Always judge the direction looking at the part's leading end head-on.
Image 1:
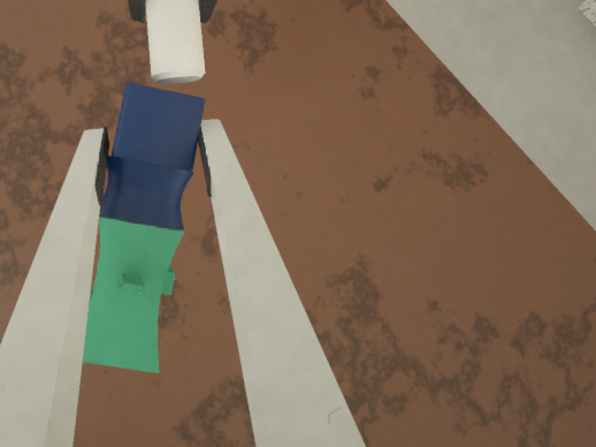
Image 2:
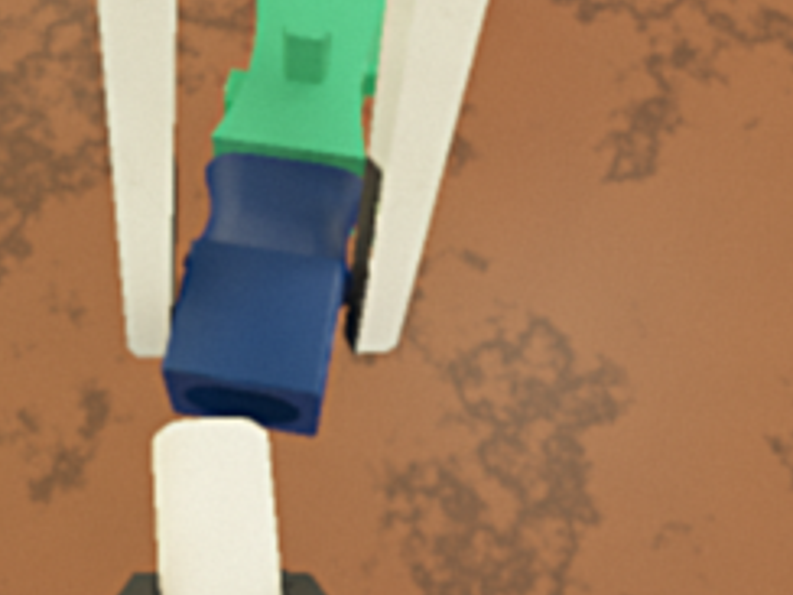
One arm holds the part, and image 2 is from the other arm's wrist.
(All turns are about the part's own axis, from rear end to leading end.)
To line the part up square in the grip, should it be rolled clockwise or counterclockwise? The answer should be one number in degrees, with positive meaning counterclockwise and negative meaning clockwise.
-9
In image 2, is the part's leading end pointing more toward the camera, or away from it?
Toward
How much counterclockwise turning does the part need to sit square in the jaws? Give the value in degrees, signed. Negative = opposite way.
-9
